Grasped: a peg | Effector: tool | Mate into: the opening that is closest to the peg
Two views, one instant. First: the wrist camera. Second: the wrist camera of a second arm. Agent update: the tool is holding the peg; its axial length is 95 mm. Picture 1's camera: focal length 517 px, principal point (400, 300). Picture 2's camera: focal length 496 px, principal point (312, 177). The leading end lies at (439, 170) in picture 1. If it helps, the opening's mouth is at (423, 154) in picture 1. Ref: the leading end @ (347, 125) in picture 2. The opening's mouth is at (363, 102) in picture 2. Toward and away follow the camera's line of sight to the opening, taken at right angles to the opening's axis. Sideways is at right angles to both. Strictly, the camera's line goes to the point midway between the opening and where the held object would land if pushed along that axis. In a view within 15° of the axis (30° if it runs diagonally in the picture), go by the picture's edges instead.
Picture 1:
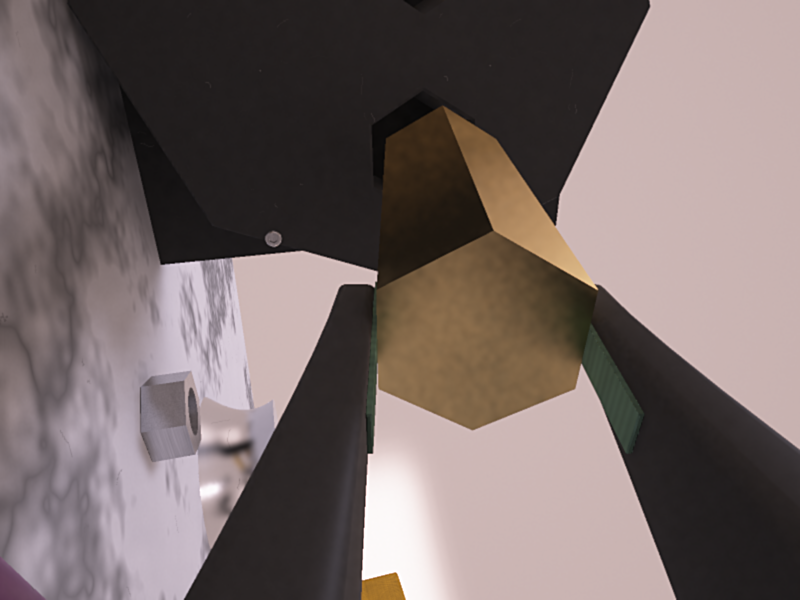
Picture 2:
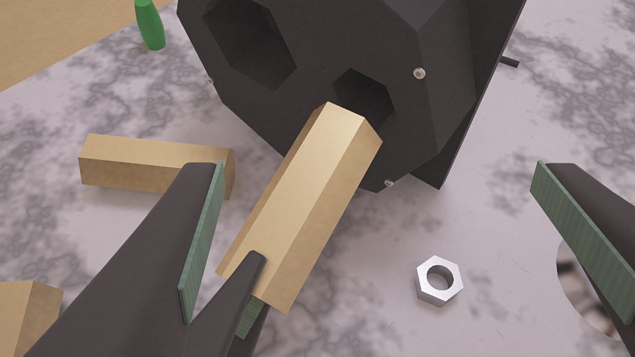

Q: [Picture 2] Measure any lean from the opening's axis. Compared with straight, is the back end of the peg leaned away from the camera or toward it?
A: Away from the camera
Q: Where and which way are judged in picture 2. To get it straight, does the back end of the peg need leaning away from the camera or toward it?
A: Toward the camera
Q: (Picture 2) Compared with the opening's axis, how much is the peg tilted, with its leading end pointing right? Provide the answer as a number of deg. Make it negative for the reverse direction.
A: -10
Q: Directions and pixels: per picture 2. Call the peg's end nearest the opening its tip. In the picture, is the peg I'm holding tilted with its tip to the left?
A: Yes
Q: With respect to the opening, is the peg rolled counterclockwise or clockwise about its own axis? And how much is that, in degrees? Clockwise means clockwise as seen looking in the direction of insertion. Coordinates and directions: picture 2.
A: 0 degrees
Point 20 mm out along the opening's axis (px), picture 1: (441, 164)
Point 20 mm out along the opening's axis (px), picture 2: (342, 126)
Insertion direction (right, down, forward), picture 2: [0.58, -0.68, 0.46]
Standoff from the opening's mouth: 18.2 mm
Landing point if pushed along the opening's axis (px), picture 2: (366, 103)
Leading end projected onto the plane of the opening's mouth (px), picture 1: (423, 160)
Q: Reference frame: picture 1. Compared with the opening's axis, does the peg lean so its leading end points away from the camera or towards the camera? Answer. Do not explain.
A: Away
